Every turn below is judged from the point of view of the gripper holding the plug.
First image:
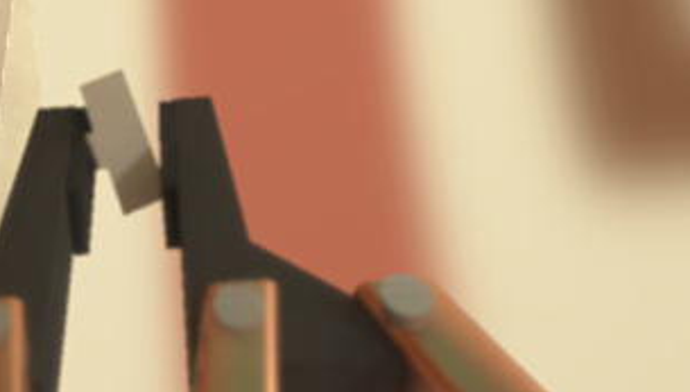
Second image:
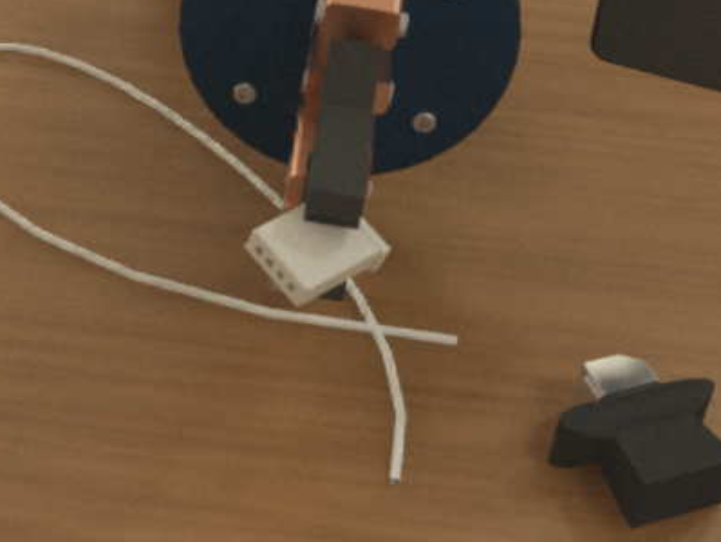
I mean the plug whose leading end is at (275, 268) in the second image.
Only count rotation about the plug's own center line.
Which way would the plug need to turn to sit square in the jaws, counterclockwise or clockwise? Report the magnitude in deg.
clockwise, 18°
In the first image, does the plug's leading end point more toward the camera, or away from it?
away
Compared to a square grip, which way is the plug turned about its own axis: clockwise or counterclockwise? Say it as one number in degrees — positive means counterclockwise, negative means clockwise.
18
